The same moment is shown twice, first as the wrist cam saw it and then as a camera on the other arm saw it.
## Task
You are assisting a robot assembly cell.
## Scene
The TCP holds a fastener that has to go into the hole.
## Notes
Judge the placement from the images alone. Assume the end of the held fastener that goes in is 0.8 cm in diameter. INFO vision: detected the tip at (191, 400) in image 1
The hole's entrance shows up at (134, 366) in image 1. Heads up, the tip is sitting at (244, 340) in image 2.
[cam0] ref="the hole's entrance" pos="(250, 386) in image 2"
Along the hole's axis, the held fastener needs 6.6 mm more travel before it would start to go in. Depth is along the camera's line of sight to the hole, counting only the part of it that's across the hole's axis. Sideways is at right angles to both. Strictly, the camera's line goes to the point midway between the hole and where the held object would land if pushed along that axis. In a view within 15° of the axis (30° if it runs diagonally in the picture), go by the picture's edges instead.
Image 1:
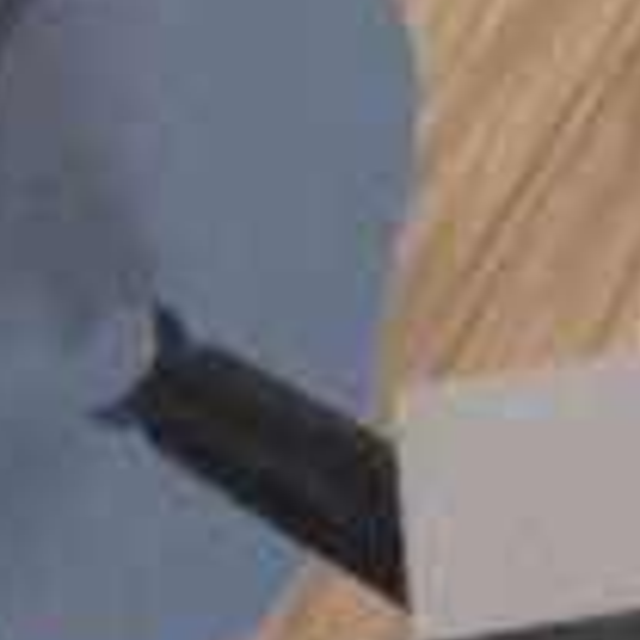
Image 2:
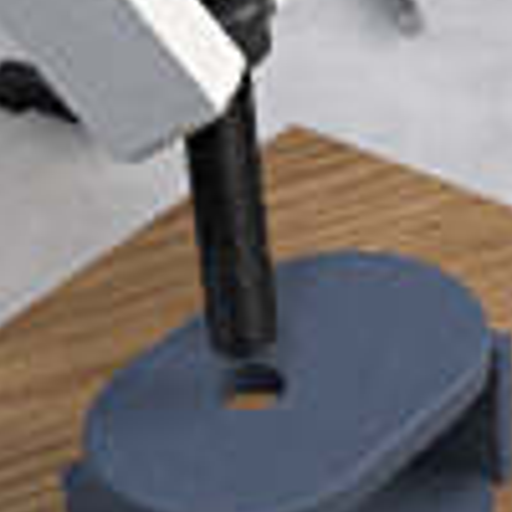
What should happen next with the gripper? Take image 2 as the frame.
It's lined up and straight, so guide it straight in.
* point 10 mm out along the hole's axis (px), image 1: (221, 418)
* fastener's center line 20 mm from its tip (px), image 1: (381, 514)
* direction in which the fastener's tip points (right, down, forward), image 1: [-0.56, -0.21, 0.81]
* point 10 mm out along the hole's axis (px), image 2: (241, 316)
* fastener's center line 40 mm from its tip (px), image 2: (208, 26)
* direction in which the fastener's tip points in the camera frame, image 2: [0.06, 0.77, 0.63]
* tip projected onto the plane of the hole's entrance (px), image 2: (249, 386)
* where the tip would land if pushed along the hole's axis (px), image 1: (134, 366)
